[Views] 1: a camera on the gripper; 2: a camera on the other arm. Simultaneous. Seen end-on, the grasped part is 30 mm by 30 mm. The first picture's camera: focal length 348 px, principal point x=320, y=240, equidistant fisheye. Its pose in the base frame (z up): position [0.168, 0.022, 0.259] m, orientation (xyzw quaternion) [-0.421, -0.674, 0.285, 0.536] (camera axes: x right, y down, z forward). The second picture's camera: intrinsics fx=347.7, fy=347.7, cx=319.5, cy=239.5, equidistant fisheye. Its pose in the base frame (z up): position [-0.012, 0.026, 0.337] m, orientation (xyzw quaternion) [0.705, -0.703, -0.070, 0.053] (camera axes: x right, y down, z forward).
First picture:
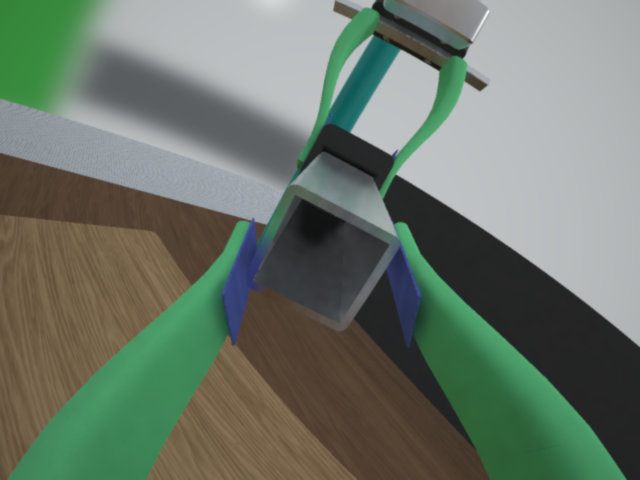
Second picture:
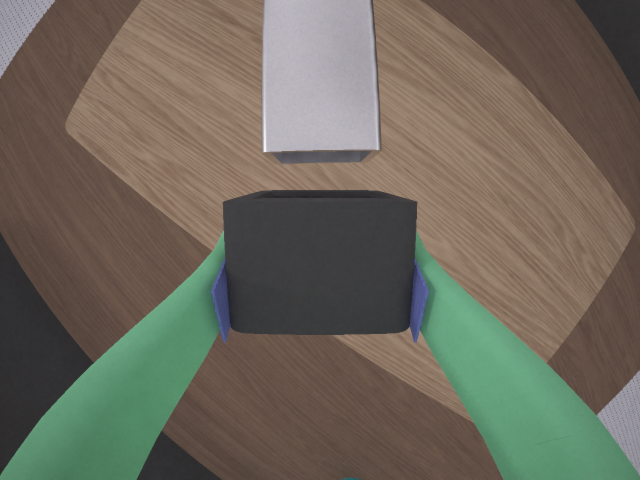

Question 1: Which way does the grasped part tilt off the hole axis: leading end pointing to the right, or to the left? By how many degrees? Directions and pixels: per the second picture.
1° right
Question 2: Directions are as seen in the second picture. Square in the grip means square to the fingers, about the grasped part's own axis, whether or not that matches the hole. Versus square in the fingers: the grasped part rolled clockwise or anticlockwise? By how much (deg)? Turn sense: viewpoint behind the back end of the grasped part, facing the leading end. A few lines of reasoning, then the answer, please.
Across its leading end, its midline runs from x=268, y=159 to x=374, y=157
Square in the fingers, that would run from x=271, y=156 to x=365, y=160
So it's rolled about 27° clockwise
Answer: 27° clockwise
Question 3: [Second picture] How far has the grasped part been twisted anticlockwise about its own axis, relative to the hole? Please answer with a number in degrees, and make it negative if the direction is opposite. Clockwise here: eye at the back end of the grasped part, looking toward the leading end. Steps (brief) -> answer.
Across its leading end, its midline runs from x=268, y=159 to x=374, y=157
Matched to the hole, that would run from x=268, y=159 to x=374, y=157
So it's rolled about 0°
Answer: 0
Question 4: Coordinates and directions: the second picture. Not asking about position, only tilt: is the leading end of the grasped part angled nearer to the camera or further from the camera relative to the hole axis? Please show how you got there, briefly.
If it were straight, the grasped part would be seen about 93° from end-on
It's seen about 97° from end-on
Its back end leans 97 - 93 = 4° further from the camera, so its leading end points nearer to the camera
Answer: nearer
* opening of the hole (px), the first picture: x=335, y=187
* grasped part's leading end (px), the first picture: x=334, y=190
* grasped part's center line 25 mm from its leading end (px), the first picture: x=332, y=201
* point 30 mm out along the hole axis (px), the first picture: x=333, y=194
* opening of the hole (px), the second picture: x=321, y=194
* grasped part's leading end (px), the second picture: x=321, y=157
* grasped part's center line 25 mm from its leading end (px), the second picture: x=319, y=75
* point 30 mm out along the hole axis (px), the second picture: x=321, y=90
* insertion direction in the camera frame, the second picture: [0.00, 0.98, 0.18]
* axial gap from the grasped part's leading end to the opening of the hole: 10.3 mm
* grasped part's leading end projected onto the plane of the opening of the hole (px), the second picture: x=321, y=193
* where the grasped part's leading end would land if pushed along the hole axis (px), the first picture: x=335, y=188
